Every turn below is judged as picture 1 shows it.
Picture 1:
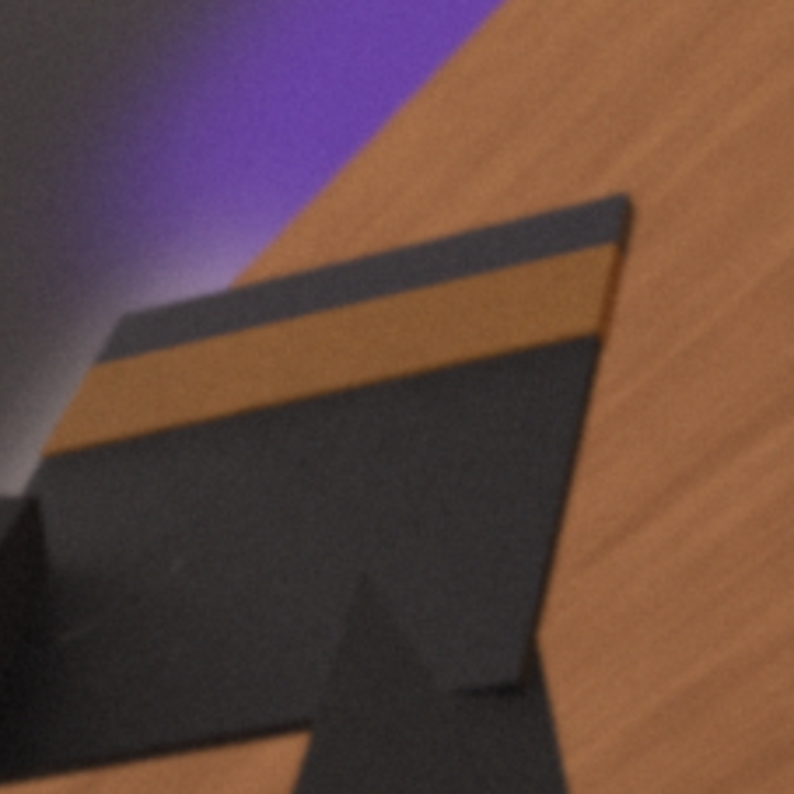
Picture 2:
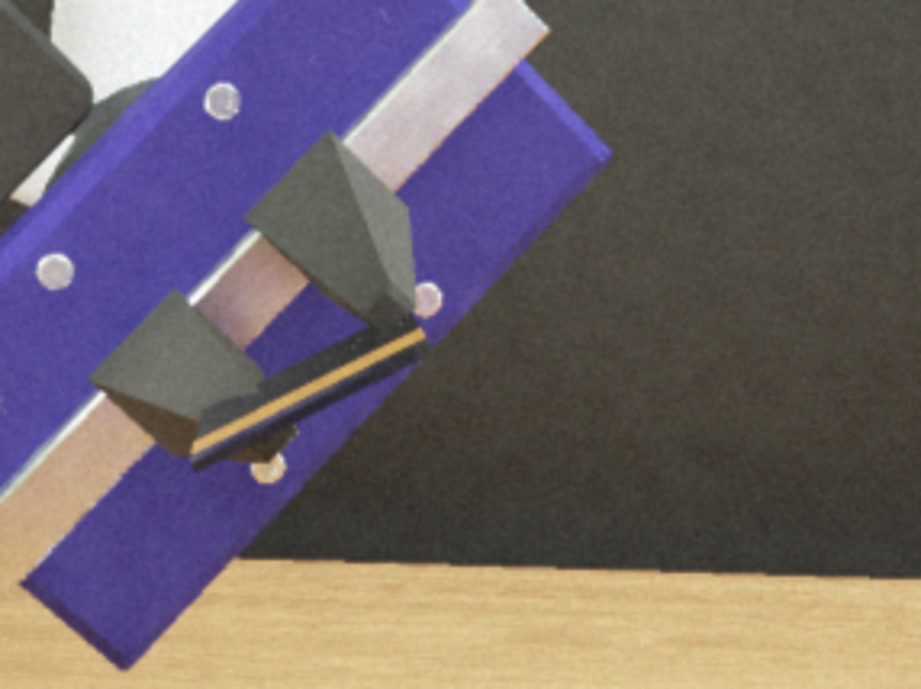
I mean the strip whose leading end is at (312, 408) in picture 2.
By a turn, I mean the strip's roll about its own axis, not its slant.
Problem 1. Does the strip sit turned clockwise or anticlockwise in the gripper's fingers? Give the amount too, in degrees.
19° anticlockwise

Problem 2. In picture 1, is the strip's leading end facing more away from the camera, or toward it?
Away
